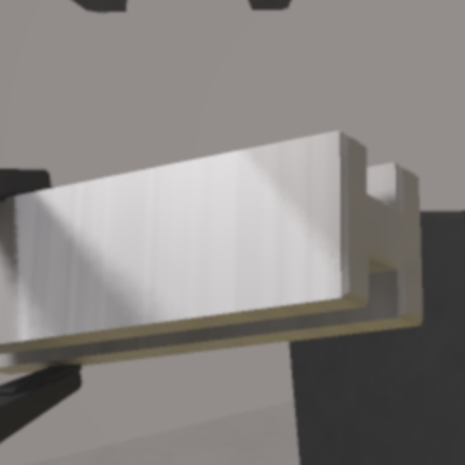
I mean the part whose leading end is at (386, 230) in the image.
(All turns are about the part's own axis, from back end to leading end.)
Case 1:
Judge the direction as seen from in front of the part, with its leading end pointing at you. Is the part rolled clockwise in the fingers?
yes
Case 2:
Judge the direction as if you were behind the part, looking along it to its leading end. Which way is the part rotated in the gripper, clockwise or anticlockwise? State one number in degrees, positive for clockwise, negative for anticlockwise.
-22
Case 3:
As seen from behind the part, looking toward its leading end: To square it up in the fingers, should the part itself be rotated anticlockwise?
no
